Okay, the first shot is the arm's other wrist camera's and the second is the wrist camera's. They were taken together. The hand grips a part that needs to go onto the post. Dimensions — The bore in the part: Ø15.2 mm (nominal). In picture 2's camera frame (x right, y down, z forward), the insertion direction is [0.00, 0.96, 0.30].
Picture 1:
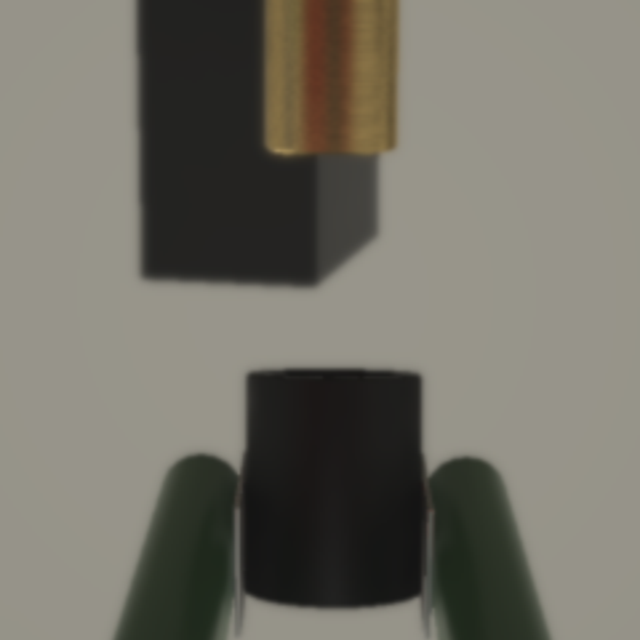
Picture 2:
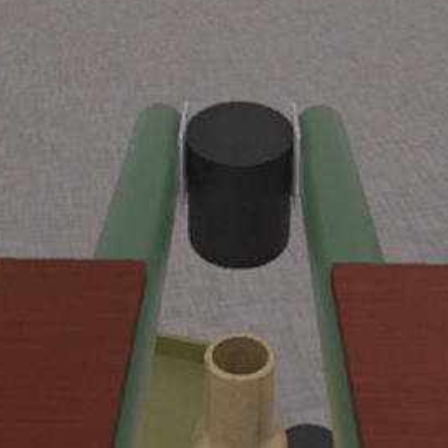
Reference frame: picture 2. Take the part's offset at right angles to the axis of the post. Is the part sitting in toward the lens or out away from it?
out

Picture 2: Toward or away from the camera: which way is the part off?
Away from the camera

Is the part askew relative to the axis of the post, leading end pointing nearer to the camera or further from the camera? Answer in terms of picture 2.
further

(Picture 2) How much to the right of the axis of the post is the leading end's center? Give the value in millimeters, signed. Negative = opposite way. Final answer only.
-0.5

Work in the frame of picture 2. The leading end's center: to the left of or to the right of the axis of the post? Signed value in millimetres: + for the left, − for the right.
+0.5
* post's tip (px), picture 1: [331, 148]
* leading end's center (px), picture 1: [334, 372]
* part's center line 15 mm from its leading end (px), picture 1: [333, 505]
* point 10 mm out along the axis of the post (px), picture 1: [331, 240]
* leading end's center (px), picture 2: [238, 233]
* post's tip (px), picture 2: [240, 355]
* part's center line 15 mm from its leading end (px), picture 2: [239, 173]
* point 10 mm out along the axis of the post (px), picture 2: [240, 312]
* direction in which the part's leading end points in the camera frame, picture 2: [0.00, 0.88, 0.47]
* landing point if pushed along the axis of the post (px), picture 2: [238, 343]
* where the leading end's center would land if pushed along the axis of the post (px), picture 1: [336, 146]
